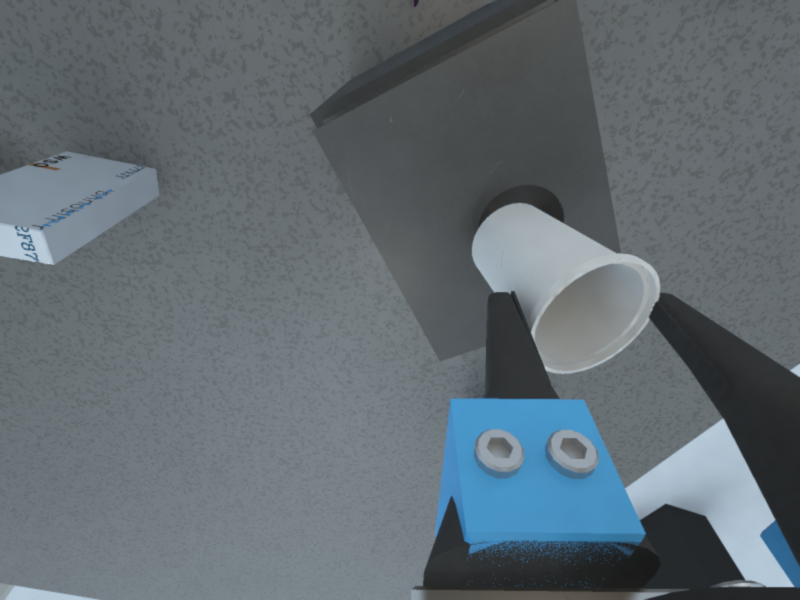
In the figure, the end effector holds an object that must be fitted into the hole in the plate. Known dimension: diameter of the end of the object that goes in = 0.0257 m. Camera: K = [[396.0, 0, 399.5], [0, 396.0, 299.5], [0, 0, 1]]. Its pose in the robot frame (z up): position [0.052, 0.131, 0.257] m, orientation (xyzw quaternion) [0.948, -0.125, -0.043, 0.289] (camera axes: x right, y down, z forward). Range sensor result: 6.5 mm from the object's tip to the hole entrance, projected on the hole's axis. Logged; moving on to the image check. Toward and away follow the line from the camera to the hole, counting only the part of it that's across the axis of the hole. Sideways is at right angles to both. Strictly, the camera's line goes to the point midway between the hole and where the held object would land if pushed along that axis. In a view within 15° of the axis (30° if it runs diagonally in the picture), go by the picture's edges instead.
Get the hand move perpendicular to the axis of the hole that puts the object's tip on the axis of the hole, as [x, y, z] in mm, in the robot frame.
[5.2, 1.0, 0.0]

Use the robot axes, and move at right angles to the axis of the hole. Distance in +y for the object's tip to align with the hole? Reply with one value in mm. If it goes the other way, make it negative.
1

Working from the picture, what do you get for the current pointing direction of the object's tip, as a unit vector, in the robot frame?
[-0.25, 0.09, -0.96]

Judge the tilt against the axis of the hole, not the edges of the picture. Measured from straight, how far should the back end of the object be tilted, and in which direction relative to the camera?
9°, toward the camera

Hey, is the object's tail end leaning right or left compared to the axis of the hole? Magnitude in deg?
right, 12 degrees

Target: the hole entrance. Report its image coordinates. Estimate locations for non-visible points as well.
(520, 226)

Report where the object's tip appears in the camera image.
(509, 241)

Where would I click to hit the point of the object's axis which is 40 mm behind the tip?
(588, 314)

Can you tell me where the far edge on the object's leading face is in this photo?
(523, 268)

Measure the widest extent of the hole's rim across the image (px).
90 px

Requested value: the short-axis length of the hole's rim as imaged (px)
74 px

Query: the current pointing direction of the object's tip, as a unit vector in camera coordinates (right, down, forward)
[-0.25, -0.55, 0.79]

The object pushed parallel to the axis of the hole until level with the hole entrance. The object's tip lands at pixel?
(505, 233)

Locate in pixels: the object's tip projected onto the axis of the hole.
(525, 235)
